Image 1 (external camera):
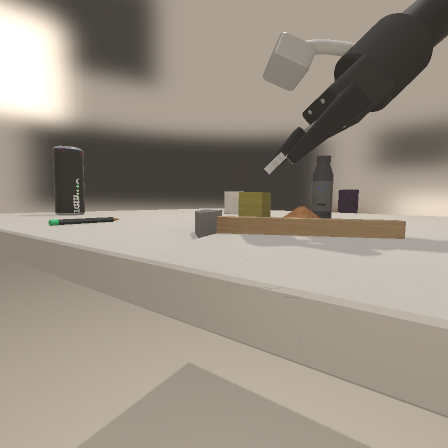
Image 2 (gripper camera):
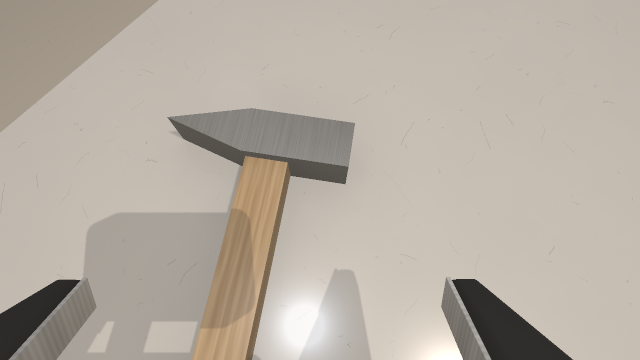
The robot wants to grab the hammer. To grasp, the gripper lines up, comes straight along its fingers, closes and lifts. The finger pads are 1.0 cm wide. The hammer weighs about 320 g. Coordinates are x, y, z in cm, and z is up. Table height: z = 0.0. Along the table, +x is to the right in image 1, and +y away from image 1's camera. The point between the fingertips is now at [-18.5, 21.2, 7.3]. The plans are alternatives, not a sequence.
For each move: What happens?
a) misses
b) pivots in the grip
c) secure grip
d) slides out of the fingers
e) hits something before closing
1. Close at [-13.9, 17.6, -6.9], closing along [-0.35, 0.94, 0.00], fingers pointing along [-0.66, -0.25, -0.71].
e
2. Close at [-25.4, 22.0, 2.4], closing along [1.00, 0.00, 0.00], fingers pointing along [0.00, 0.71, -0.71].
c
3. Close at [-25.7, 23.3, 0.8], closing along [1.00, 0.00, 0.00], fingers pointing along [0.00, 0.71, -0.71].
c
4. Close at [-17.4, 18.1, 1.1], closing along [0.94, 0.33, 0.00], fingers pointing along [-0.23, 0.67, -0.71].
e
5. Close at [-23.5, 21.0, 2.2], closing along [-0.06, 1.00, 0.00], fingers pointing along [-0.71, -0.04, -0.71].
a
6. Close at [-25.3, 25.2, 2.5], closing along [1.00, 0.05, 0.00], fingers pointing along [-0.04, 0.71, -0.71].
a
